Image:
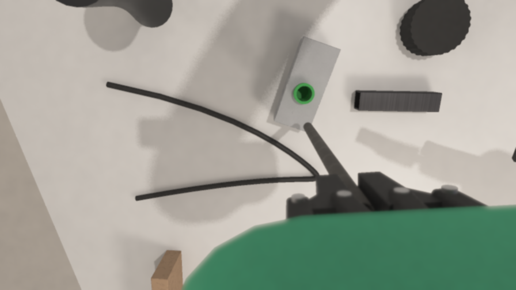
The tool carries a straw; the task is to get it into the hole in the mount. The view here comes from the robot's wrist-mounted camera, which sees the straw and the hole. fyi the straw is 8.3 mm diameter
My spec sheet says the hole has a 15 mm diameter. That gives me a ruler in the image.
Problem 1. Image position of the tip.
(307, 126)

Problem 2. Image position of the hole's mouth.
(304, 93)

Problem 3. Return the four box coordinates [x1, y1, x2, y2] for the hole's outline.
[296, 85, 312, 101]

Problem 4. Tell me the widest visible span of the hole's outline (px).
16 px

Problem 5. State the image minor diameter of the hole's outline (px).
15 px

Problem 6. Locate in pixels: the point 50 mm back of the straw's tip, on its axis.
(316, 140)

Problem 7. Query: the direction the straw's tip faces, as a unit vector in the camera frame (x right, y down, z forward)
[0.04, -0.26, 0.97]

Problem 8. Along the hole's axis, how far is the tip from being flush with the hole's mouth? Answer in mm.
Unclear from nearly end-on: roughly 10 to 40 mm. A look from the side would help.

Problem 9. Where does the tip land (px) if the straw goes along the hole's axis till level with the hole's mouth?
(304, 122)

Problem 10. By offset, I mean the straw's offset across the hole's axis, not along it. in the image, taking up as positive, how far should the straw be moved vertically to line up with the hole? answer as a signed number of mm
+28 mm

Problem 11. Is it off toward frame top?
No

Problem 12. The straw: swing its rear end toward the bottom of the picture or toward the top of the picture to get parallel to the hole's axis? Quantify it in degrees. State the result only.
0°

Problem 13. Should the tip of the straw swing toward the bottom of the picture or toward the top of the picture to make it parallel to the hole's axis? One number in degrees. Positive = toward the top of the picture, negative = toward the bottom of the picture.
0

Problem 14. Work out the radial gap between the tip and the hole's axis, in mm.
28 mm
